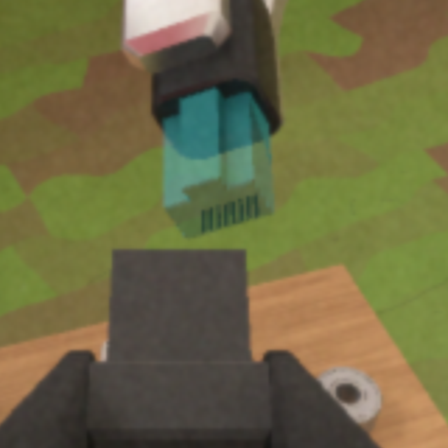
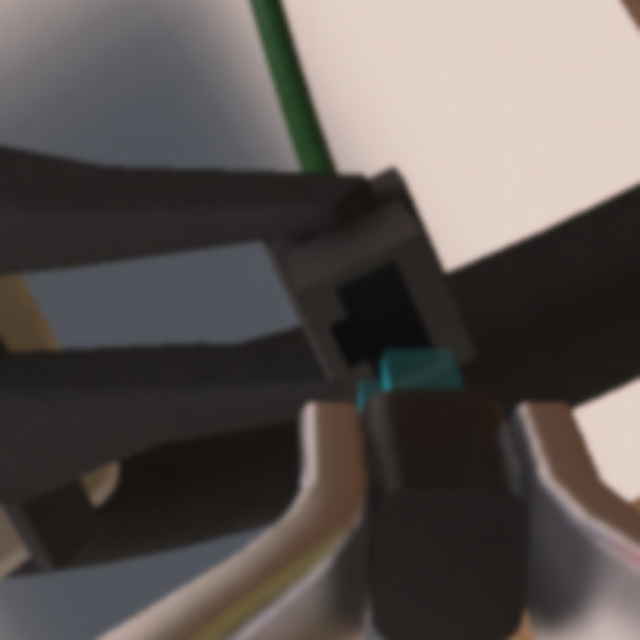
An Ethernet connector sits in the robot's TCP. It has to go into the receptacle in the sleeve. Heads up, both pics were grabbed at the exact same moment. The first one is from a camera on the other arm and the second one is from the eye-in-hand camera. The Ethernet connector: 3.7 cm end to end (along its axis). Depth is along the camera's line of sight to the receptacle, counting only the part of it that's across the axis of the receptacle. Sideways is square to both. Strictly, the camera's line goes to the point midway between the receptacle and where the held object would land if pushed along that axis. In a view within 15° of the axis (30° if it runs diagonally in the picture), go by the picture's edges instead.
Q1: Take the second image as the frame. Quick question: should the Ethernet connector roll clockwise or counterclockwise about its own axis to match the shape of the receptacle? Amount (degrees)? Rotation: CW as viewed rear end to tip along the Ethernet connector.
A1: 25 deg counterclockwise
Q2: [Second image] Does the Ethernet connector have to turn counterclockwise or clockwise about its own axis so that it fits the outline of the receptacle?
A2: counterclockwise
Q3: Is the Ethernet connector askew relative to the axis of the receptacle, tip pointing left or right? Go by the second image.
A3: right
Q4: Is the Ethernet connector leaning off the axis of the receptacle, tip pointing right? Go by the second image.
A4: yes
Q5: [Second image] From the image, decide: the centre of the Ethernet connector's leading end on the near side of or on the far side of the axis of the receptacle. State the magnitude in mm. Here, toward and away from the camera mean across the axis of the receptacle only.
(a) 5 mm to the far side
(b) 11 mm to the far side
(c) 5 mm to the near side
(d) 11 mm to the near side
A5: a
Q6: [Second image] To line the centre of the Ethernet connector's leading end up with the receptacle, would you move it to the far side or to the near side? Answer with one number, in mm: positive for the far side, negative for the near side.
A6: -5
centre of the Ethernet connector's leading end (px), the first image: [219, 211]
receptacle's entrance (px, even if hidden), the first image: [179, 293]
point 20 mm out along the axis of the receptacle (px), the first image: [179, 171]
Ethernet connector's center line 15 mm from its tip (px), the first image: [216, 120]
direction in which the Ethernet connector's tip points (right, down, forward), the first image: [0.00, 0.66, -0.75]
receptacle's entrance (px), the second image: [388, 324]
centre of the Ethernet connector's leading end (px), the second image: [415, 405]
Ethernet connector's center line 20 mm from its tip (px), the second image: [432, 485]
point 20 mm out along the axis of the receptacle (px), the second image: [418, 384]
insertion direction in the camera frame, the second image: [-0.08, -0.37, 0.93]
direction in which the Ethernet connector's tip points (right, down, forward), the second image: [0.00, -0.40, 0.92]
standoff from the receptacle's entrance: 12 mm
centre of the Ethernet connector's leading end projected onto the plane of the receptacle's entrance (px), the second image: [397, 368]
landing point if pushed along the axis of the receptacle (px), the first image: [221, 287]
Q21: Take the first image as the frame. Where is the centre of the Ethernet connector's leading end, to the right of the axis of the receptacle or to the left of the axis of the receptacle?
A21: right
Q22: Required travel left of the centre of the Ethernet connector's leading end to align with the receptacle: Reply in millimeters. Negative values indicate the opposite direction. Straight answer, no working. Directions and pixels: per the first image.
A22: 5
